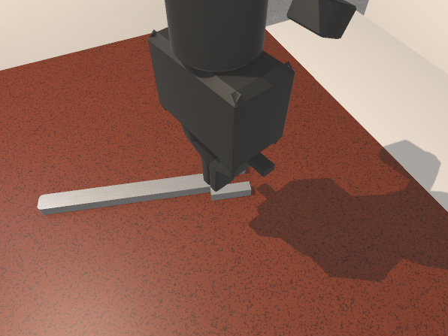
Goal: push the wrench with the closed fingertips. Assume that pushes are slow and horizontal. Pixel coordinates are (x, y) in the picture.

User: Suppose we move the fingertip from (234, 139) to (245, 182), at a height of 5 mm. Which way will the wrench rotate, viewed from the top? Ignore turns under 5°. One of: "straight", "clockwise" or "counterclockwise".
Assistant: clockwise
